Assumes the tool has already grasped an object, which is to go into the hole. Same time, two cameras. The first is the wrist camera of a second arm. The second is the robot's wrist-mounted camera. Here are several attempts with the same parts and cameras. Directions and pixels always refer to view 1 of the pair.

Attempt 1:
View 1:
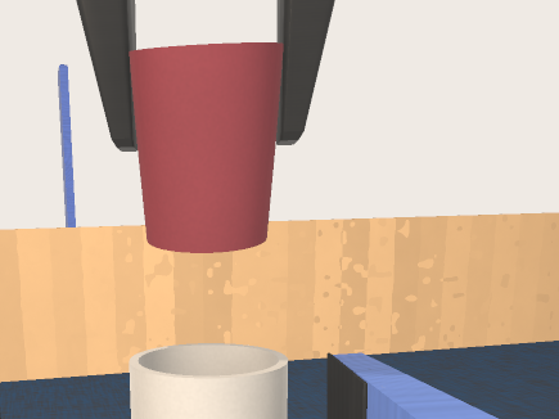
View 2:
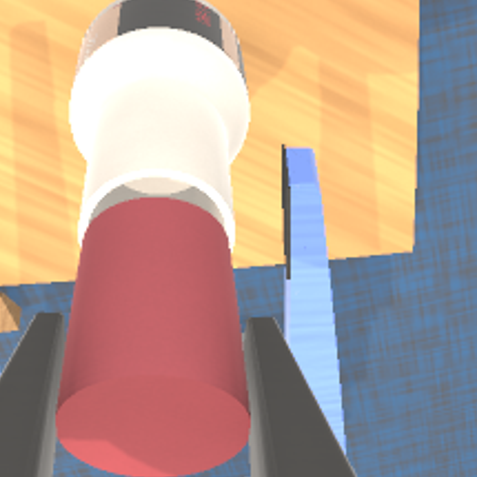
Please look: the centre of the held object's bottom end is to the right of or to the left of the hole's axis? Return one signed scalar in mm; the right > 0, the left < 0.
0

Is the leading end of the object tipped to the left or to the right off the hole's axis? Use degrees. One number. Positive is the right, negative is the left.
-0.3

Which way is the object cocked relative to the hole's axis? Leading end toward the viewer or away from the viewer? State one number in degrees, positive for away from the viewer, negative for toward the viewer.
11.6

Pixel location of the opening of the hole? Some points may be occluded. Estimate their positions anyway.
(207, 358)

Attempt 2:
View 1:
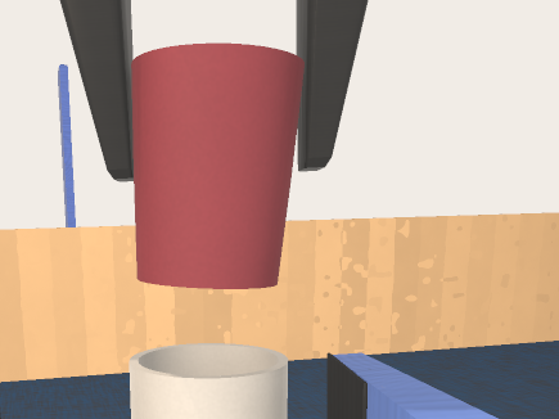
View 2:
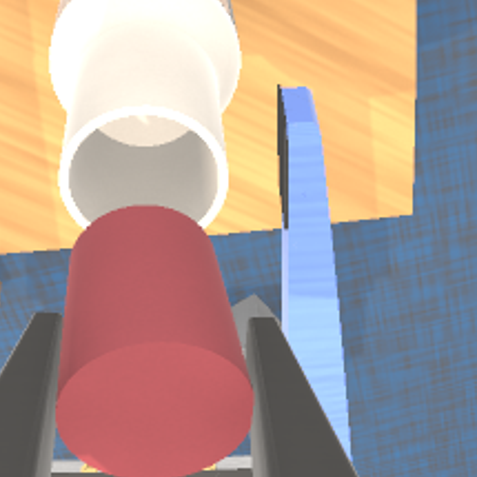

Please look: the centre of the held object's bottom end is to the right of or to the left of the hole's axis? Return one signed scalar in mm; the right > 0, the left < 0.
0

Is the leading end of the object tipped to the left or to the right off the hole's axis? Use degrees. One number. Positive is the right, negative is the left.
-3.3

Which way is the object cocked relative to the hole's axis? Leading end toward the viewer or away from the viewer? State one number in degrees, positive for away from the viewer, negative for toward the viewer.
0.2

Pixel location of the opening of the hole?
(207, 358)

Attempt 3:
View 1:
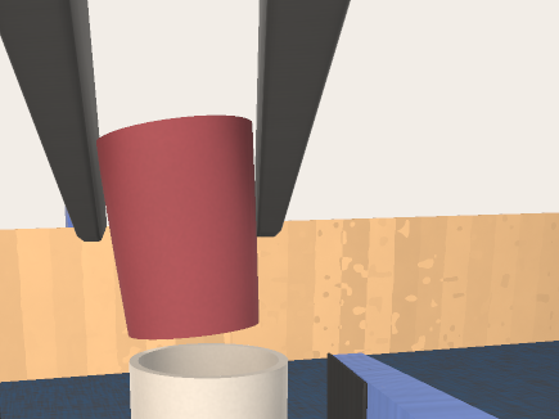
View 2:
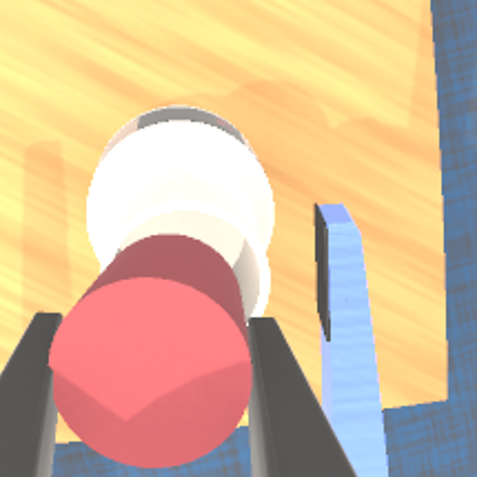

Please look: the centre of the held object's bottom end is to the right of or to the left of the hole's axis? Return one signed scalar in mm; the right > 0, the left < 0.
-3

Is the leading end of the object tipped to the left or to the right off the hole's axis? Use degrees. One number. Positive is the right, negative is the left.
5.0

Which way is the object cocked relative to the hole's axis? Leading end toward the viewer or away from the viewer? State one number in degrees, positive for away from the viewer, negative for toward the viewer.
-2.7

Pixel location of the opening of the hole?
(207, 358)

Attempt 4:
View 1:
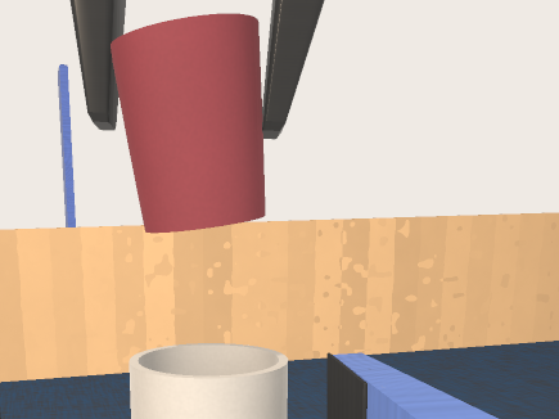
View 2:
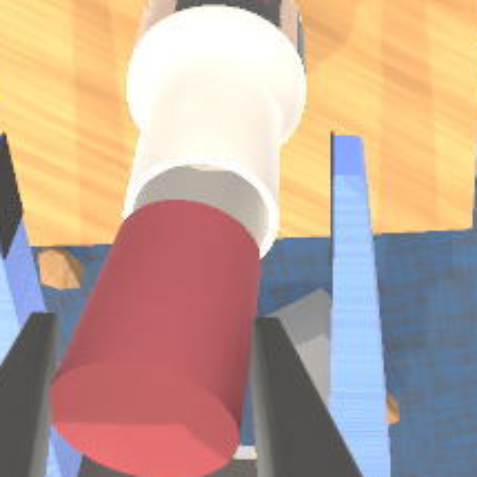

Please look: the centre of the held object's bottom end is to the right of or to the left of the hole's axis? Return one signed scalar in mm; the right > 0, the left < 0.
0

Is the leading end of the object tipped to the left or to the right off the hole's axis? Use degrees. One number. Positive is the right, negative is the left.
6.0

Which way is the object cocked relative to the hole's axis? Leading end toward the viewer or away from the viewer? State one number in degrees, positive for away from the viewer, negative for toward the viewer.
4.3

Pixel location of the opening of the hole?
(207, 358)

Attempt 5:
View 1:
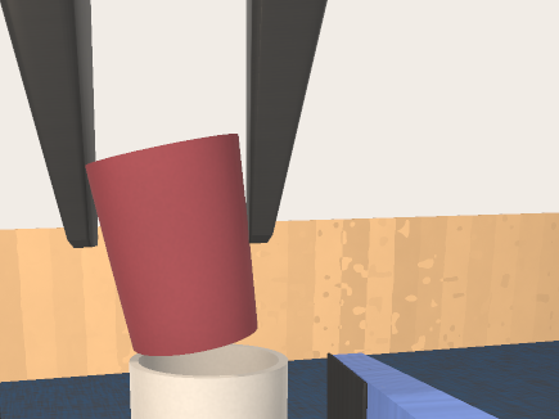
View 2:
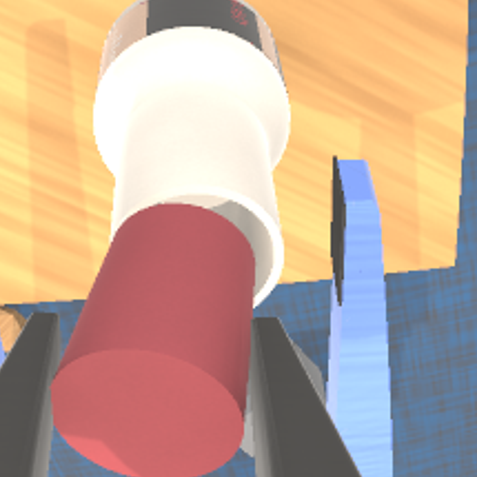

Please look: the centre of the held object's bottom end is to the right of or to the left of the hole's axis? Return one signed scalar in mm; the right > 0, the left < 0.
-3

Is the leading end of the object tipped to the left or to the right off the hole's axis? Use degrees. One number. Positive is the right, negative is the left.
9.2

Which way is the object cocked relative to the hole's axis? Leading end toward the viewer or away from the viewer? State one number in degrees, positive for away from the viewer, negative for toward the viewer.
3.3

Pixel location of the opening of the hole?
(207, 358)
